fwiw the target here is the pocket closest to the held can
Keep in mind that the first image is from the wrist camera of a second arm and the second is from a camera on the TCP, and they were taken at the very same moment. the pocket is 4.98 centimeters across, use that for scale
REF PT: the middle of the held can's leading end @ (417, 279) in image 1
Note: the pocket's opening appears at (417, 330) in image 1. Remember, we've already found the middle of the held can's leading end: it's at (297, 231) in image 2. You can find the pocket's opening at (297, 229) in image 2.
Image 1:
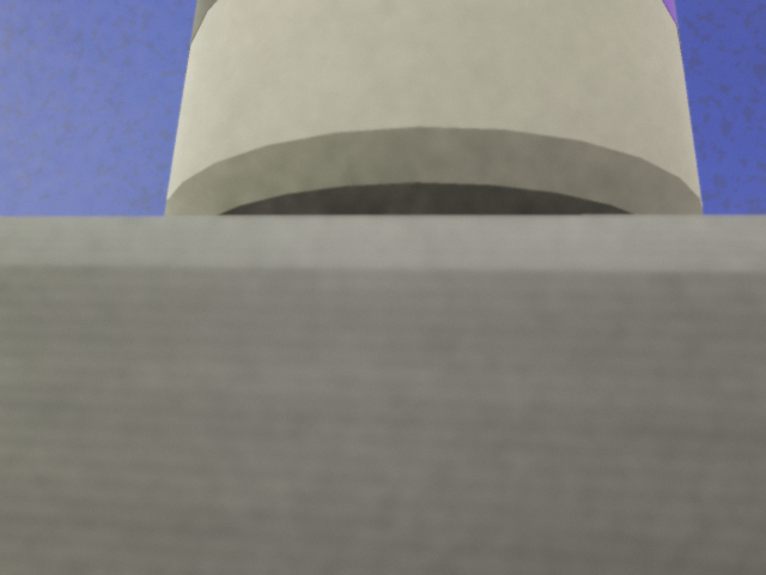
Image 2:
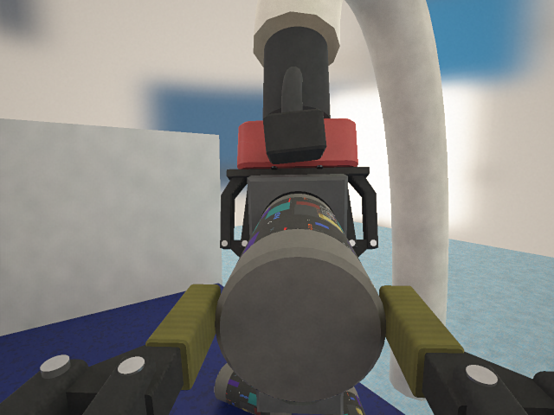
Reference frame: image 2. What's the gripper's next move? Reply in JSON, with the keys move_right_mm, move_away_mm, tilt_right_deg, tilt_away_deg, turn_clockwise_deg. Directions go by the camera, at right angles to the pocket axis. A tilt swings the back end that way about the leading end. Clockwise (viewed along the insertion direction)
{"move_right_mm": 0.0, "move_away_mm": 0.0, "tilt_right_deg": 0, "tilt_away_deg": 0, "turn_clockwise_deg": 0}
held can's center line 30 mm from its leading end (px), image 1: (421, 39)
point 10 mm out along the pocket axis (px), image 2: (297, 233)
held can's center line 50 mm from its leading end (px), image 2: (298, 261)
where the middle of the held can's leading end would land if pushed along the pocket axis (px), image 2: (297, 229)
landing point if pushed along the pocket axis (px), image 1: (417, 330)
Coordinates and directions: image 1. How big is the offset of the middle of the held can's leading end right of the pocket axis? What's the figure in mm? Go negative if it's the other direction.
0.0
